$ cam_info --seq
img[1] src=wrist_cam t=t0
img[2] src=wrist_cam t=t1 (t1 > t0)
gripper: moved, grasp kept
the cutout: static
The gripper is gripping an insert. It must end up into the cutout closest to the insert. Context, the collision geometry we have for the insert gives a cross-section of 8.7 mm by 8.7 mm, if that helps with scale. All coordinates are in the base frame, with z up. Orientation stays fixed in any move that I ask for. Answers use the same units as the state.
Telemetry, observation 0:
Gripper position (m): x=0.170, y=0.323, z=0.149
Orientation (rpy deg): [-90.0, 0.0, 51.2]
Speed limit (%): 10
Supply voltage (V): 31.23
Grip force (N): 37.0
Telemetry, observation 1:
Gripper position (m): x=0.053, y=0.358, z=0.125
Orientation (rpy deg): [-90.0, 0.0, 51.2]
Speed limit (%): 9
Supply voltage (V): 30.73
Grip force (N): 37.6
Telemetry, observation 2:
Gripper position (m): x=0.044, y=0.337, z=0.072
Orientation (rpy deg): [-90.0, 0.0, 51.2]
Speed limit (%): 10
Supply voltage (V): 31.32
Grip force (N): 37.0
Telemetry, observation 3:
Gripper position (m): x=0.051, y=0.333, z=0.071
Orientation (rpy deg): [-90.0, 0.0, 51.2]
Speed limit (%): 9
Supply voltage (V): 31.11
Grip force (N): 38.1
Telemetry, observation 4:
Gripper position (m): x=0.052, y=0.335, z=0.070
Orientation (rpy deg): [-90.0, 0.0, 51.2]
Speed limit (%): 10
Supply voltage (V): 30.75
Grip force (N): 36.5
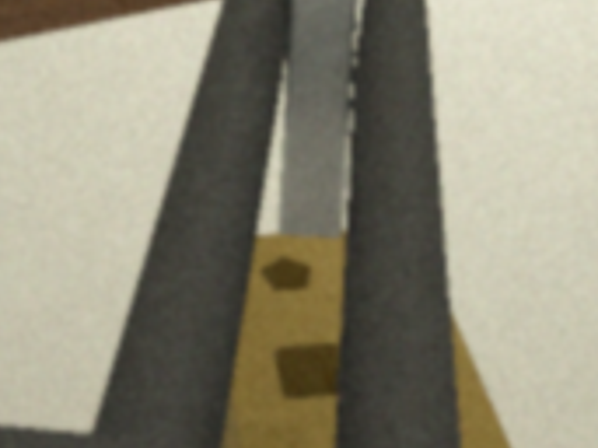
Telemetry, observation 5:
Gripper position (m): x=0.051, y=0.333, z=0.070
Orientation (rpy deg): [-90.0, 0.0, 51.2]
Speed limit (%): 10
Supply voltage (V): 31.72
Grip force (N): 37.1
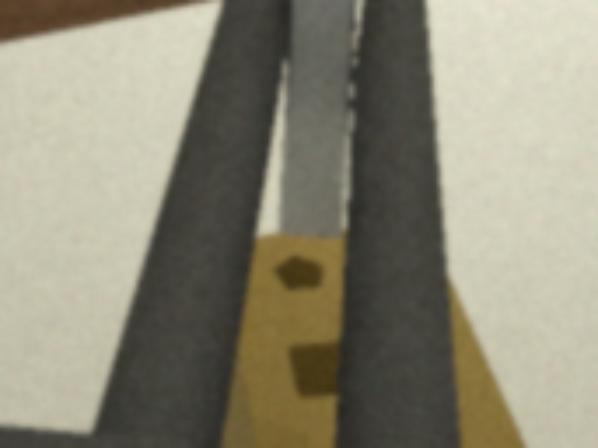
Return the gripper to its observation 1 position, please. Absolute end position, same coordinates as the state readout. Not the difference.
x=0.053, y=0.358, z=0.125
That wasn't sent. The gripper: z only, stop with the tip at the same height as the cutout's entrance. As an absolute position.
x=0.051, y=0.333, z=0.050
